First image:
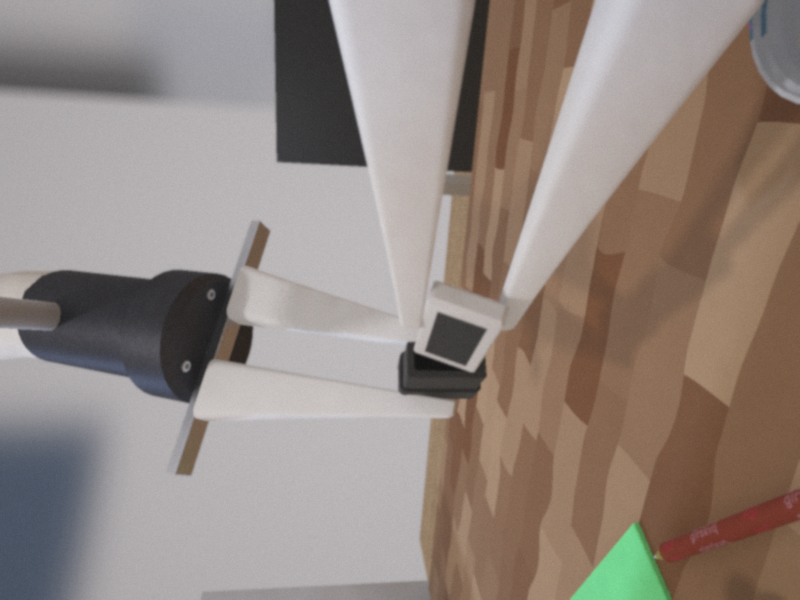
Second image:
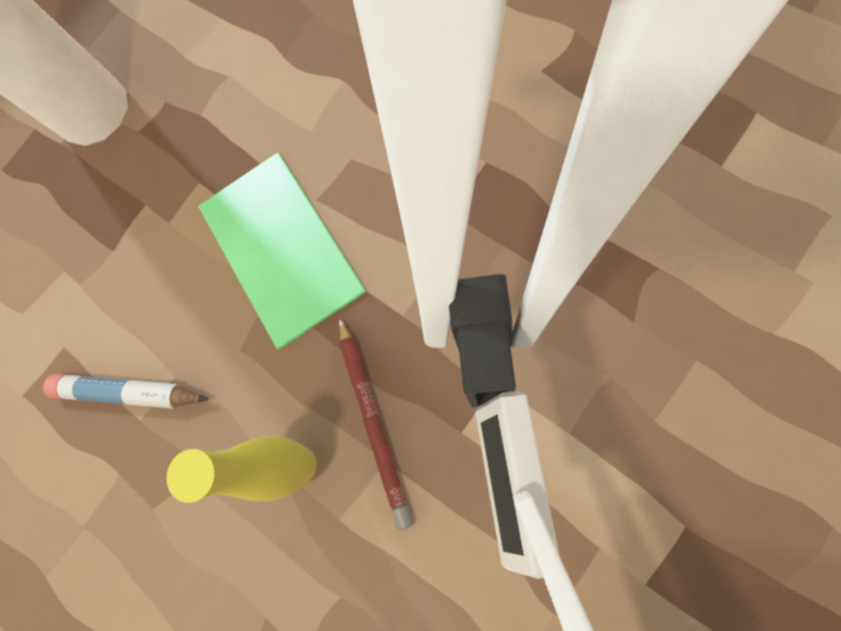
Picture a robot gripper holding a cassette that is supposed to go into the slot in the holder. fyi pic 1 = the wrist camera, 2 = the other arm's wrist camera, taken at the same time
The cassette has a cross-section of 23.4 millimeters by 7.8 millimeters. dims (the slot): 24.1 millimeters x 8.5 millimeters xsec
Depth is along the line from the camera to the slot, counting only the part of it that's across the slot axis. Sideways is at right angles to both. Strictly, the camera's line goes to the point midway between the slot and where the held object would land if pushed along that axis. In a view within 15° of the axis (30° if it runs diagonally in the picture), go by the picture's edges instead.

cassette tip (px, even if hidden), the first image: (446, 353)
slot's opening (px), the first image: (446, 359)
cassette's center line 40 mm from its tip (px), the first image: (466, 308)
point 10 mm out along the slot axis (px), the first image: (450, 351)
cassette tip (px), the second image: (498, 399)
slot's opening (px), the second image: (491, 398)
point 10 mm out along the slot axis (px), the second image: (495, 434)
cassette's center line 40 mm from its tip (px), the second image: (527, 551)
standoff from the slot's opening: 0.04 cm
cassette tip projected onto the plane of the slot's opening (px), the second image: (498, 397)
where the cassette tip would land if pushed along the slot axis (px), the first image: (446, 354)

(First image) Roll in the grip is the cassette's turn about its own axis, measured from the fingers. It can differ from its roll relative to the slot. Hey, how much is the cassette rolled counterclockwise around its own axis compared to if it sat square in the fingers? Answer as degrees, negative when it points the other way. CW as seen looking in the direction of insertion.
-20.1

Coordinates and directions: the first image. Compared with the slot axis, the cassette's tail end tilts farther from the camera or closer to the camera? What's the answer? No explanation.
farther

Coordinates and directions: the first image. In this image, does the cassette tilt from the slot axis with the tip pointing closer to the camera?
yes

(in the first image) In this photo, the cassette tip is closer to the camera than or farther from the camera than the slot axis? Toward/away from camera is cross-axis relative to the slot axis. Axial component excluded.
farther

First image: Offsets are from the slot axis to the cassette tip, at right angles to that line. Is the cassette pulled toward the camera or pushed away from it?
pushed

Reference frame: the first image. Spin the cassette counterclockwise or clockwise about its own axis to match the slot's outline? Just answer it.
counterclockwise

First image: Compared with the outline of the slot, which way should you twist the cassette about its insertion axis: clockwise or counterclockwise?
Twist it counterclockwise.

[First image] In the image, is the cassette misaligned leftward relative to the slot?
Yes

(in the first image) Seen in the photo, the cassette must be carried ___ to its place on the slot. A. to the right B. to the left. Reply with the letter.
A

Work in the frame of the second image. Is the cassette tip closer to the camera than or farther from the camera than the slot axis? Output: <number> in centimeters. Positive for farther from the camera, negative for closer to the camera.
-0.01
